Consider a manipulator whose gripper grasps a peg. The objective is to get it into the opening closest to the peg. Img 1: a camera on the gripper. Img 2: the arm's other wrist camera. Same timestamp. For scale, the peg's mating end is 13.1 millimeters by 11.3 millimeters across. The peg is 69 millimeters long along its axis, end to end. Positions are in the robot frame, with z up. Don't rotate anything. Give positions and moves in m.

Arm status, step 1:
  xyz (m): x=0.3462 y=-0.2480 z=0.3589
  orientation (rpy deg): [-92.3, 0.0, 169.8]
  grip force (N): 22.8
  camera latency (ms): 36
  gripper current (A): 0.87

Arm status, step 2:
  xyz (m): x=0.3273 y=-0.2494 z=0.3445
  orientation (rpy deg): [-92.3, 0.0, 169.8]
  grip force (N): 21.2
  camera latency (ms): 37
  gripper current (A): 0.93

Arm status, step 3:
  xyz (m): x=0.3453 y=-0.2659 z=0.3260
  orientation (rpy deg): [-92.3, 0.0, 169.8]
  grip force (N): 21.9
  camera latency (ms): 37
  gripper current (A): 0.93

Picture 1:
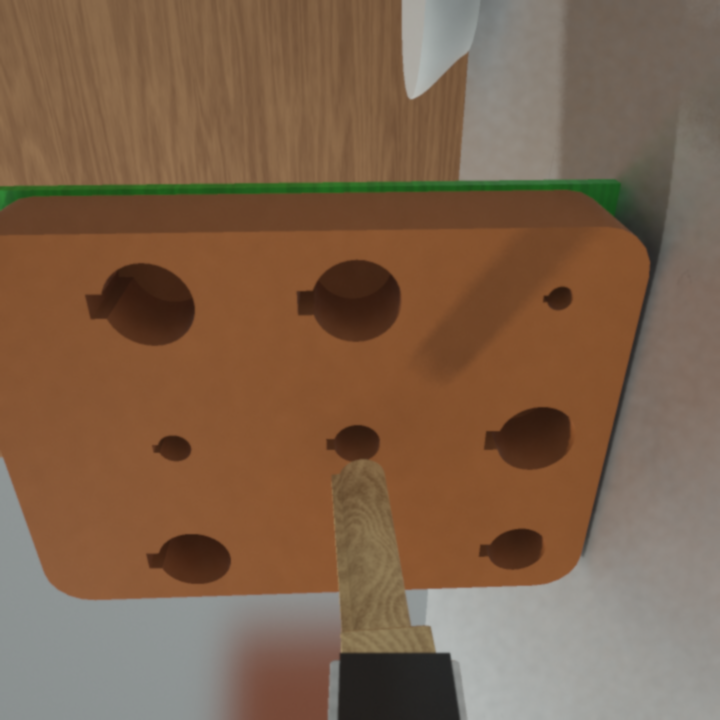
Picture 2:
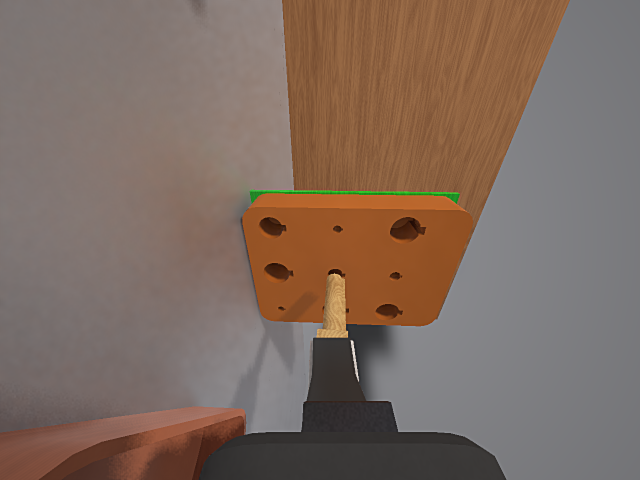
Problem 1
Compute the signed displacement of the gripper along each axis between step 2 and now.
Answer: x=0.0180 y=-0.0165 z=-0.0185
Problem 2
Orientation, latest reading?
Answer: [-92.3, 0.0, 169.8]
